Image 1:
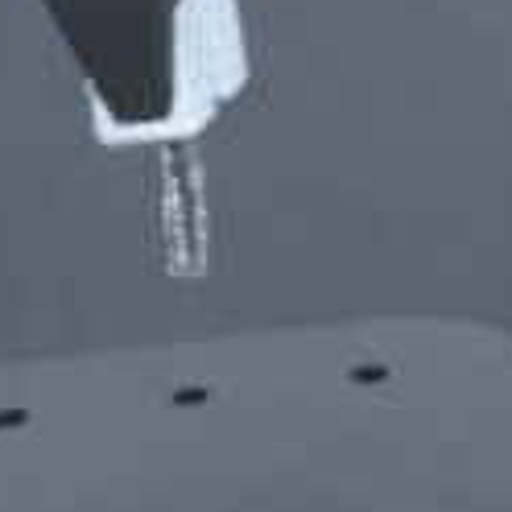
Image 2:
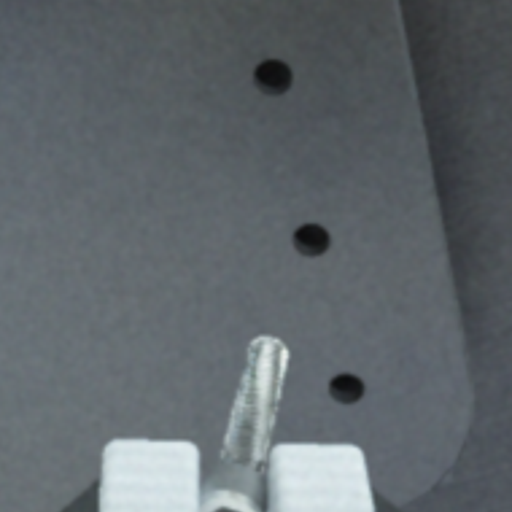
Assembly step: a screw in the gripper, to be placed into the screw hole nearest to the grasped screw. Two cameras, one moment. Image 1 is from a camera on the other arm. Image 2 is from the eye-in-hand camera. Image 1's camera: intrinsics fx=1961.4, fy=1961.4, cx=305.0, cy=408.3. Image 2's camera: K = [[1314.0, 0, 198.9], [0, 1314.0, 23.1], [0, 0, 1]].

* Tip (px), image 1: (188, 269)
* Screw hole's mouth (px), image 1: (190, 396)
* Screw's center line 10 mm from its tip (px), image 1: (181, 157)
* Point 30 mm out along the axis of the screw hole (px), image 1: (141, 51)
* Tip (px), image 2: (268, 351)
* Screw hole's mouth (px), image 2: (311, 240)
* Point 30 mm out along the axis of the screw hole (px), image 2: (305, 484)
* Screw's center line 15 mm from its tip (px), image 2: (232, 501)
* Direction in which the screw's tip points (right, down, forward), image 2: [0.20, -0.44, 0.88]
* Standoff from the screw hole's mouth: 13 mm
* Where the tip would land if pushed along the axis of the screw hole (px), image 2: (274, 261)
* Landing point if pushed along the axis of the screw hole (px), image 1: (208, 413)

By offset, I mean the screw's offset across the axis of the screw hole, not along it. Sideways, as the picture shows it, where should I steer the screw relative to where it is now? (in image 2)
Further right

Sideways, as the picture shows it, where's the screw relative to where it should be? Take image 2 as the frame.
Too far left

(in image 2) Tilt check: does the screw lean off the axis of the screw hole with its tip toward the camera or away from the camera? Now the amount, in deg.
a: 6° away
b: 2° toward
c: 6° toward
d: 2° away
c

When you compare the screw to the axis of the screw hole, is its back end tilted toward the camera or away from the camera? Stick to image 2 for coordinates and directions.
Away

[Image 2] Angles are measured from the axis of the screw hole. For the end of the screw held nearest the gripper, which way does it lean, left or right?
left

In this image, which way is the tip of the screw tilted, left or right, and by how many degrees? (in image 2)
Right, 6 degrees

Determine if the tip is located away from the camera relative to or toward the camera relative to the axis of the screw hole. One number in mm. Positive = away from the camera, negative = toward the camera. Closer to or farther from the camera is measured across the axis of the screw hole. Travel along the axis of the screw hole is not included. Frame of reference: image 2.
+2

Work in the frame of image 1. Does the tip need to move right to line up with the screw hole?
No

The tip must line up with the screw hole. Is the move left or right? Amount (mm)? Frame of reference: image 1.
Left, 1 mm
